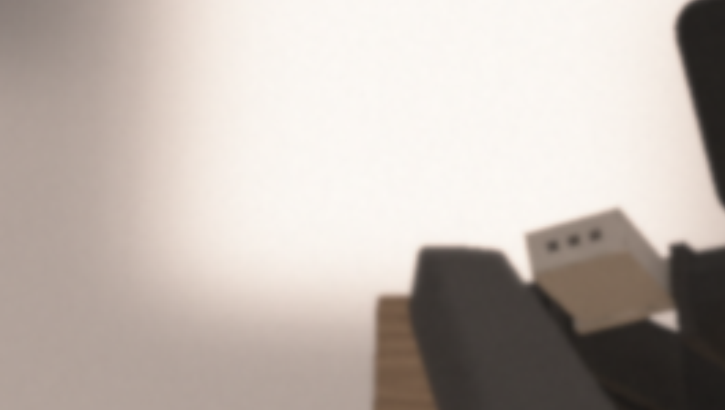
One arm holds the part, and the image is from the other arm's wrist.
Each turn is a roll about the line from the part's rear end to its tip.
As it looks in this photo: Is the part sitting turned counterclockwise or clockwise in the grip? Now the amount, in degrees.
7 degrees counterclockwise
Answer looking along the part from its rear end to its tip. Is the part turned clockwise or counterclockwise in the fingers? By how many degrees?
7 degrees clockwise
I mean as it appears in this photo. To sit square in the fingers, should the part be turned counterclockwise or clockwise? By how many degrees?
7 degrees clockwise
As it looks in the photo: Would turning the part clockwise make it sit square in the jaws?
yes
